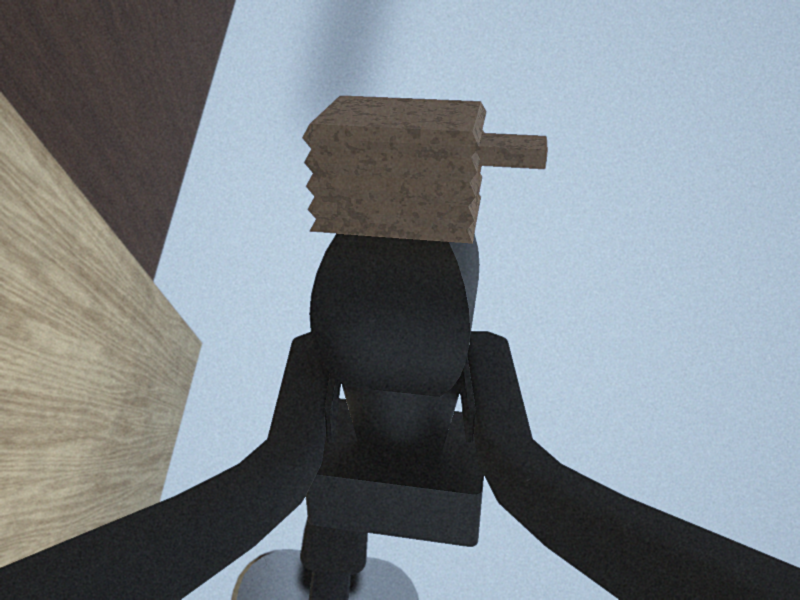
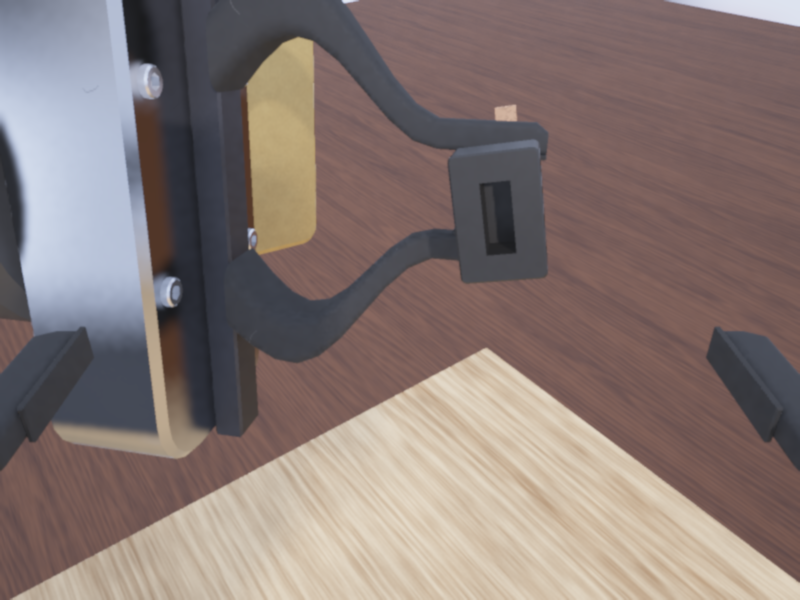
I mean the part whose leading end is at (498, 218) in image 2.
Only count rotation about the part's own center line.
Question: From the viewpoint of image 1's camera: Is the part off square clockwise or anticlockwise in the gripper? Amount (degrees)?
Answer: clockwise, 10°

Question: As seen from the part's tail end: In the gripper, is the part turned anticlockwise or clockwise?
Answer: clockwise

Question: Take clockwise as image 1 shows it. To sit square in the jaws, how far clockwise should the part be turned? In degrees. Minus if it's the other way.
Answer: -10
